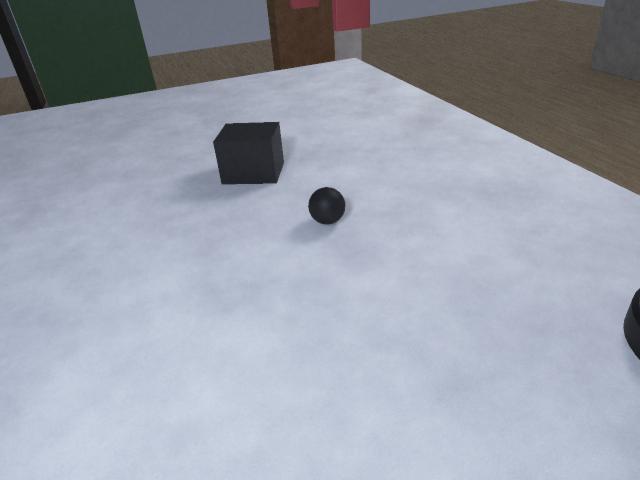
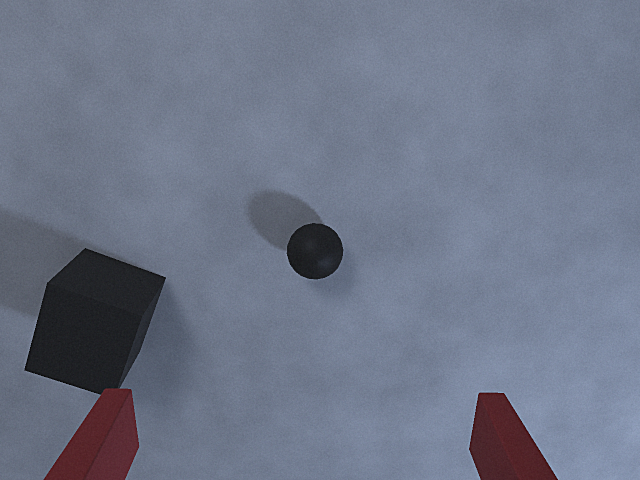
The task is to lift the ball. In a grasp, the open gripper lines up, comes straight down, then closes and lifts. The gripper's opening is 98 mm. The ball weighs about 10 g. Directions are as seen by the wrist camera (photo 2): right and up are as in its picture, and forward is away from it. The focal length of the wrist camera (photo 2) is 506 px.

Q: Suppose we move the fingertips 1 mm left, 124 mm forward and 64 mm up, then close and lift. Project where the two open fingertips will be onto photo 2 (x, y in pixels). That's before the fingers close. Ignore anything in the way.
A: [218, 217] and [401, 220]

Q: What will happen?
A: A finger catches its edge, and pushes it aside.

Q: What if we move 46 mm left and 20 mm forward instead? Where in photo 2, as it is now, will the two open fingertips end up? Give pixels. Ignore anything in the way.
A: [18, 397] and [317, 400]

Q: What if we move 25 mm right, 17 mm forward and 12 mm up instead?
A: [233, 361] and [535, 365]
